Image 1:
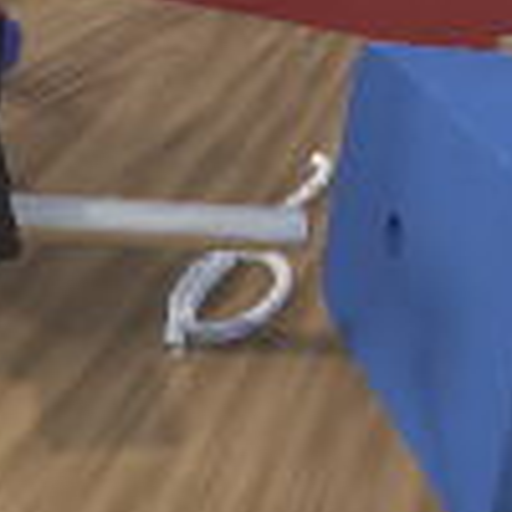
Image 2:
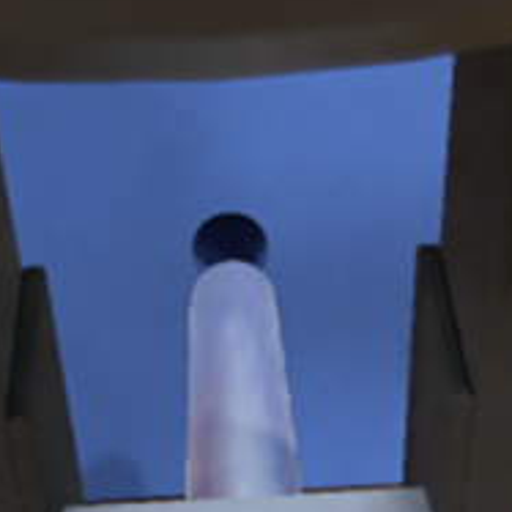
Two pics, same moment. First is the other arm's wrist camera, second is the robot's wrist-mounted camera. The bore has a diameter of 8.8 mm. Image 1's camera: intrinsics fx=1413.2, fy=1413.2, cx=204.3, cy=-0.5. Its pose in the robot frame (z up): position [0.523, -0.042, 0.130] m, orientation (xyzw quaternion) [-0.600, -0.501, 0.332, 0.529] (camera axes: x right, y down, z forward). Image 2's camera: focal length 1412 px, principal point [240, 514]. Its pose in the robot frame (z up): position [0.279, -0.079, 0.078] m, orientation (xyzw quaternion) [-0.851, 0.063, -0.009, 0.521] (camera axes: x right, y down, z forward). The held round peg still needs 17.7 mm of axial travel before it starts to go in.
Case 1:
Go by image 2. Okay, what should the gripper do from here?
It's lined up and straight, so guide it straight in.
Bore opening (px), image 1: [393, 236]
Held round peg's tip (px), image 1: [305, 231]
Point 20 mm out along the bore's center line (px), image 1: [293, 231]
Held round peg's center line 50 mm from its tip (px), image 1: [39, 218]
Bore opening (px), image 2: [230, 249]
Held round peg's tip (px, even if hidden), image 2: [232, 299]
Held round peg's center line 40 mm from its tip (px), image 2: [242, 466]
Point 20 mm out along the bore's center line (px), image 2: [233, 307]
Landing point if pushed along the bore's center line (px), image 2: [230, 249]
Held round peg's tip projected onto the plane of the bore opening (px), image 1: [393, 236]
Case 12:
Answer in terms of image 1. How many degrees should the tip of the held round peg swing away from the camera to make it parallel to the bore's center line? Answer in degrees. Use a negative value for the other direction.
0
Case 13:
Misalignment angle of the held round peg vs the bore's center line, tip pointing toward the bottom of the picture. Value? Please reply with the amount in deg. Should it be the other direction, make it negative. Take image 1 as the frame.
0
